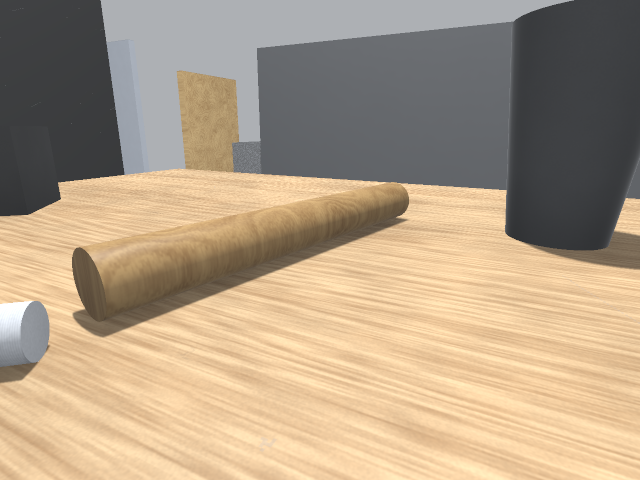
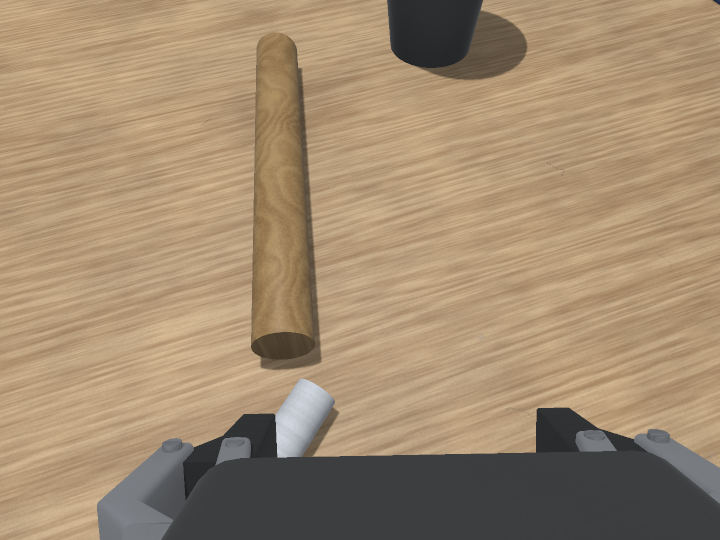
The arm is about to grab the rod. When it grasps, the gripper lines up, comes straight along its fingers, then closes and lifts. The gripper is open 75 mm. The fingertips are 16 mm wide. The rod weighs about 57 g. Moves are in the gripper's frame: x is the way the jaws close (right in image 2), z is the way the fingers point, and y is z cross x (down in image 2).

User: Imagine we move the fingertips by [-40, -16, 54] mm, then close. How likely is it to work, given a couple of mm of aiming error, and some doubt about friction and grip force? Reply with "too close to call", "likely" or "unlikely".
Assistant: likely
